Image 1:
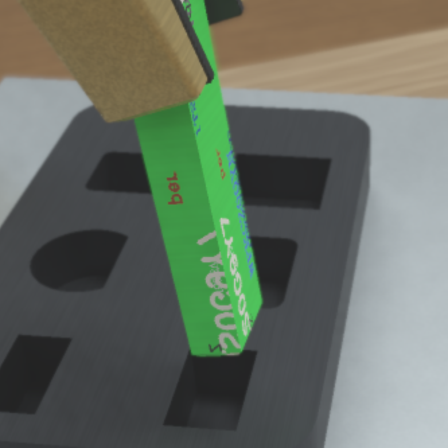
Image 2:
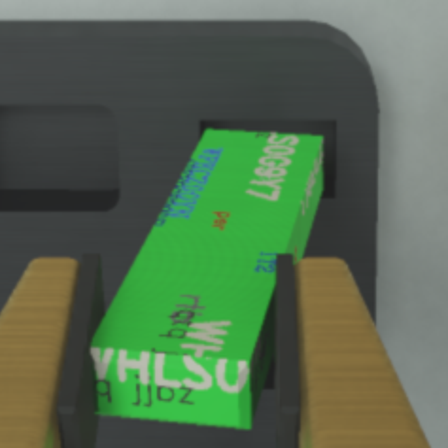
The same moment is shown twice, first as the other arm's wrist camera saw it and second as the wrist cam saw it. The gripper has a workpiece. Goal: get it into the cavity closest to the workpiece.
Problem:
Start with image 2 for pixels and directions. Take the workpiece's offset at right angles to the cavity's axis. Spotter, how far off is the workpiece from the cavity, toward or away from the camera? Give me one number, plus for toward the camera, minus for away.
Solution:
+4 mm

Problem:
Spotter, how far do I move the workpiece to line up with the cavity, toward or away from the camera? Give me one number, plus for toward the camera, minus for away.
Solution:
-4 mm

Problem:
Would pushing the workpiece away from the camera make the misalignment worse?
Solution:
No

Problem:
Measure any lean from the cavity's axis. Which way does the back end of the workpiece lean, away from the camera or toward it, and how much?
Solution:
Away from the camera, 8.9 degrees.

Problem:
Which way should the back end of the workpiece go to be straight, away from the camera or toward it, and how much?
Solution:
Toward the camera, 8.9 degrees.

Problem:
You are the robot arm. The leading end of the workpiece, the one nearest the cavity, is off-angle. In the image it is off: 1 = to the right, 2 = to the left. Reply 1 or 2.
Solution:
1

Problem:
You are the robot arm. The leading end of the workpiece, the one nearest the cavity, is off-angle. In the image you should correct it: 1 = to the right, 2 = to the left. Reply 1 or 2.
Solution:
2

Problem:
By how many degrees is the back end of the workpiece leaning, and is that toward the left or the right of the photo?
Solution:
7.7°, toward the left.
